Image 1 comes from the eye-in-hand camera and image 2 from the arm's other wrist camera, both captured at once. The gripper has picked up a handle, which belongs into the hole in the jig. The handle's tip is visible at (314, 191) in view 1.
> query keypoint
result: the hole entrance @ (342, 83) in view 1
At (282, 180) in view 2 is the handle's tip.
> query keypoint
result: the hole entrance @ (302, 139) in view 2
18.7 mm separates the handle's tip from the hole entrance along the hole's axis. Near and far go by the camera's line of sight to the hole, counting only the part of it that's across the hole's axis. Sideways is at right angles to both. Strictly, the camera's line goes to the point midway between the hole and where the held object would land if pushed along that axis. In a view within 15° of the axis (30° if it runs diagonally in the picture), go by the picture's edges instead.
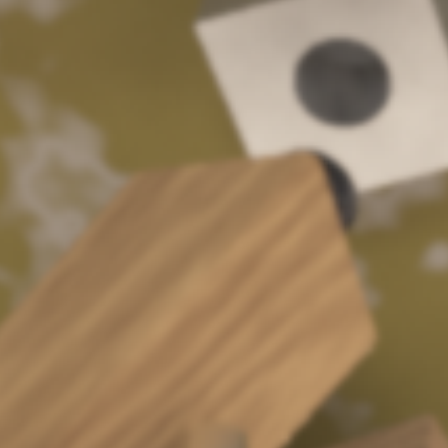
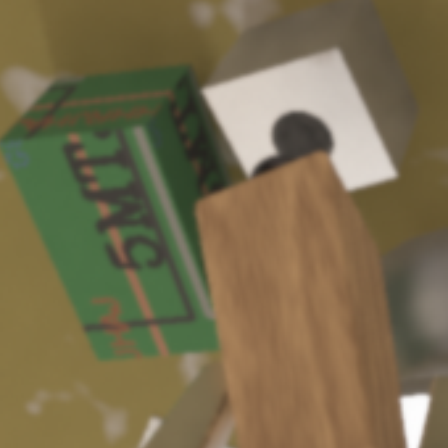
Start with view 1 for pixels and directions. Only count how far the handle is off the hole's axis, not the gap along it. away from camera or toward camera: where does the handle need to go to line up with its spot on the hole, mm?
toward camera, 2.5 mm

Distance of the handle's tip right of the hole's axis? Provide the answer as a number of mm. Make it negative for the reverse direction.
-1.0

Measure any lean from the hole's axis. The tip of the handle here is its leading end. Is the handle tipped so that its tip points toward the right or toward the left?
Its tip points toward the right.

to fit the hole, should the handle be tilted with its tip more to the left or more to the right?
left
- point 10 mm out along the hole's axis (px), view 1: (334, 128)
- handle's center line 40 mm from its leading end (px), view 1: (127, 401)
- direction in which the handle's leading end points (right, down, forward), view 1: [0.33, -0.54, 0.77]
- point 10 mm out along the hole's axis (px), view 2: (288, 167)
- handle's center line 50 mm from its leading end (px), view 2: (316, 383)
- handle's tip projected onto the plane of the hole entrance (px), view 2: (308, 127)
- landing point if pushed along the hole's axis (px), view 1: (329, 102)
